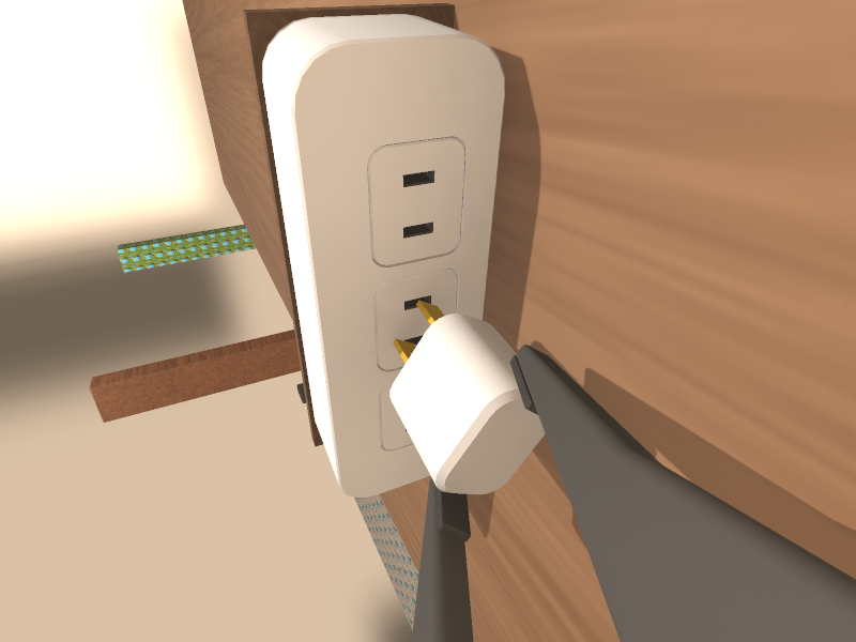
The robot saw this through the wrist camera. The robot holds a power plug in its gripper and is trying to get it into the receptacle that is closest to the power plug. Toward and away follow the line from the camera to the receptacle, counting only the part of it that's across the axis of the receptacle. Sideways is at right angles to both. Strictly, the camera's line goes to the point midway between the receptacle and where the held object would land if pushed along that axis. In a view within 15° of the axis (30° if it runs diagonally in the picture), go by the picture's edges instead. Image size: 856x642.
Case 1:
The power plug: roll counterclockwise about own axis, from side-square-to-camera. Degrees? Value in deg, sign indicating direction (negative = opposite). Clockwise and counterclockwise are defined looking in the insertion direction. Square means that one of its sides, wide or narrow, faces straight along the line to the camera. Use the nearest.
31
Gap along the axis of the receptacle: 0 mm
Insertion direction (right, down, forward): [-0.41, -0.55, 0.73]
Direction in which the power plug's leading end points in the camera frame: [-0.40, -0.56, 0.73]
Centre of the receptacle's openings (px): (417, 322)
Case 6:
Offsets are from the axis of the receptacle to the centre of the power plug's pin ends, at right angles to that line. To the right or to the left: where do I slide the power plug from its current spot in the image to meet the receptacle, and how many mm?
To the right, 1 mm
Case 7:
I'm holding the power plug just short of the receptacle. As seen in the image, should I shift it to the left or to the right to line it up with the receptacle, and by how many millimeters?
To the right, 1 mm
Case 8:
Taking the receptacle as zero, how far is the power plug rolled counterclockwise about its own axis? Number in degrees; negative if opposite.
-32
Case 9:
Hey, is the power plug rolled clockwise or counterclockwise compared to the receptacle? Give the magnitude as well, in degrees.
32° clockwise
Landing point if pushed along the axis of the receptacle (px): (414, 323)
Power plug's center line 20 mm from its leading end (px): (446, 370)
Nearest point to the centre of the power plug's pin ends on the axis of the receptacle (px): (417, 322)
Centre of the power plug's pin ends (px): (414, 323)
